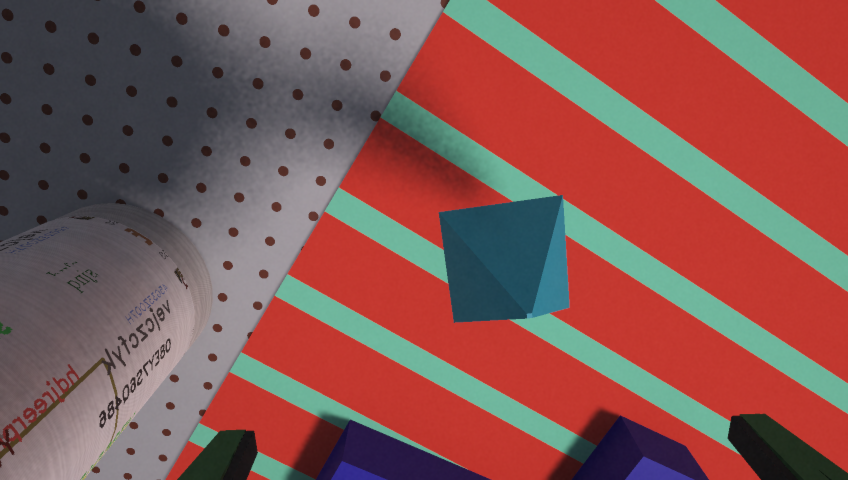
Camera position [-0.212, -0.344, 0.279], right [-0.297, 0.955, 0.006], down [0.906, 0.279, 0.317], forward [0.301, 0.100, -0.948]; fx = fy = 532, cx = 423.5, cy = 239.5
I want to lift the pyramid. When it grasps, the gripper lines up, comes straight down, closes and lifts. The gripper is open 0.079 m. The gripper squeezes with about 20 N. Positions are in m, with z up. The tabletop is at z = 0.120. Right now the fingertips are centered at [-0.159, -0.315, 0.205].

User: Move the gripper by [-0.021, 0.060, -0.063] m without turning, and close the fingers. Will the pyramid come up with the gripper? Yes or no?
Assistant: No

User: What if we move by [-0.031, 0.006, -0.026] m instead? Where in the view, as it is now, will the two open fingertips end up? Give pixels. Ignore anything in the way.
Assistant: [354, 236] and [755, 223]
